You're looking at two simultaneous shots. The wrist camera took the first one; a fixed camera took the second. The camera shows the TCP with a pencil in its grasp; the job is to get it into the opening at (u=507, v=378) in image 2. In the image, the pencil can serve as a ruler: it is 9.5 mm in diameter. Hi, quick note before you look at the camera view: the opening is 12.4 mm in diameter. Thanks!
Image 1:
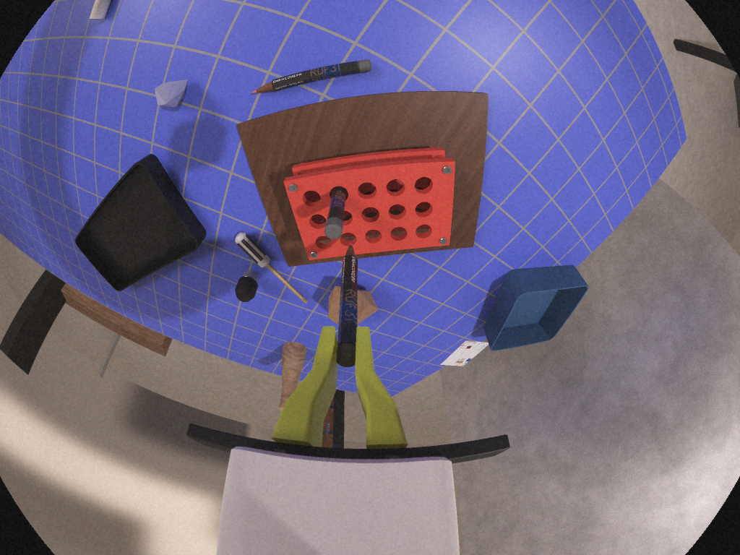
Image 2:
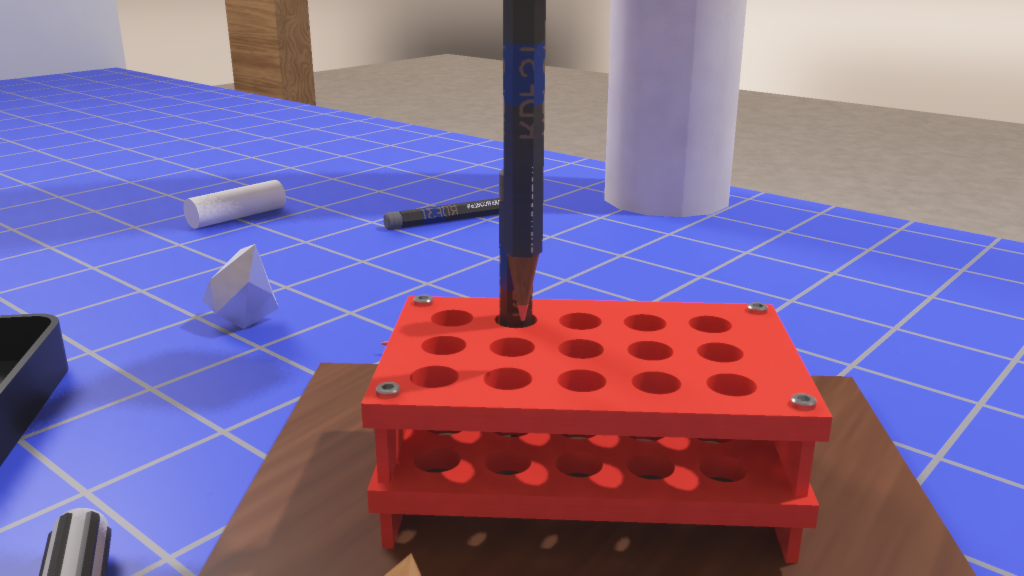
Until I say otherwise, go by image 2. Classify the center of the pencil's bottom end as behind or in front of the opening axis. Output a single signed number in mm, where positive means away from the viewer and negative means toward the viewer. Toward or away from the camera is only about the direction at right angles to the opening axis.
6
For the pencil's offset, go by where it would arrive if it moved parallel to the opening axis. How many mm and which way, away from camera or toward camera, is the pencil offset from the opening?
6 mm away from the camera.
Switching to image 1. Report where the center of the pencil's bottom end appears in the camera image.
[350, 242]
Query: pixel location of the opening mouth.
[348, 239]
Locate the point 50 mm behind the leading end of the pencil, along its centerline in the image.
[348, 298]
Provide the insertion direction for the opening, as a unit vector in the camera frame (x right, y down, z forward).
[-0.03, -0.70, 0.71]
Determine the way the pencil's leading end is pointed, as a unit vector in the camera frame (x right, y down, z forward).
[-0.03, -0.70, 0.71]
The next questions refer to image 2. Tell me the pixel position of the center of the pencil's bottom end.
[522, 320]
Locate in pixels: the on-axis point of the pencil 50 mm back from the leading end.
[523, 122]
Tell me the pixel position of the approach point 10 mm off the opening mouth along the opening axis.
[507, 342]
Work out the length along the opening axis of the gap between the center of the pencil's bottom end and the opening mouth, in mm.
13 mm
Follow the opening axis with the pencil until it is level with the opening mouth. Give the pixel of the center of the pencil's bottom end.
[522, 367]
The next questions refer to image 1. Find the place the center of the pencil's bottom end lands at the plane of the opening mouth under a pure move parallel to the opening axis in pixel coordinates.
[351, 231]
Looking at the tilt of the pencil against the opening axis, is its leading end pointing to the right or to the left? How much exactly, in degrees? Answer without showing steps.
0°
